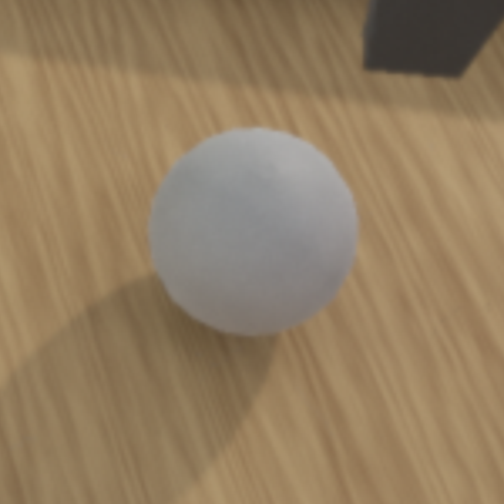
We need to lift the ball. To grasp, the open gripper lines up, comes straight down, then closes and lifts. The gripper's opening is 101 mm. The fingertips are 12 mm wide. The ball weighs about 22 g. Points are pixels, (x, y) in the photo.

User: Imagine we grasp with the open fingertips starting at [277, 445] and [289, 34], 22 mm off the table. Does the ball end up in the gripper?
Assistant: Yes
